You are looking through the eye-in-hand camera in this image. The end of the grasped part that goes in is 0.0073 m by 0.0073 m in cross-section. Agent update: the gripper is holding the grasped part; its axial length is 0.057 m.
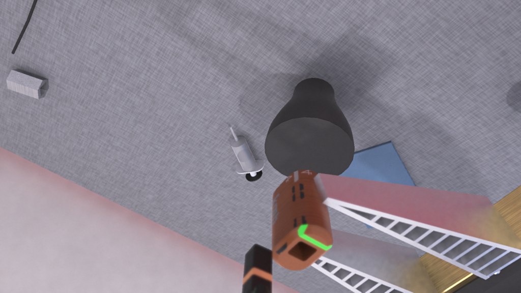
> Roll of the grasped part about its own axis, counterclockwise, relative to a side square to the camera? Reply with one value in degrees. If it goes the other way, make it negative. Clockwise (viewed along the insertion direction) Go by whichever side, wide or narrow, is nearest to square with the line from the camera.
-29
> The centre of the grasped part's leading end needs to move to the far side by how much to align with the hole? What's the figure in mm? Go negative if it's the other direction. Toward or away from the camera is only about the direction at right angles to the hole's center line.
3.2
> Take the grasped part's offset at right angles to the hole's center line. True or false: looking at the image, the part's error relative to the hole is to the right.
False
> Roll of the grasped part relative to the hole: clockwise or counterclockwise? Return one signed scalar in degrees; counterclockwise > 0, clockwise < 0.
4
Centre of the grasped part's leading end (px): (258, 252)
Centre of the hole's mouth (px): (302, 251)
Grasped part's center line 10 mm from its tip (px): (257, 276)
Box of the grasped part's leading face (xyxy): [244, 242, 273, 262]
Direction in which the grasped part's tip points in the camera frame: [0.04, -0.55, 0.83]
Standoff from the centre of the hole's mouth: 3.5 mm
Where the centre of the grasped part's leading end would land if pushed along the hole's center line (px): (259, 245)
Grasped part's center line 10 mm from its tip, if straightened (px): (257, 276)
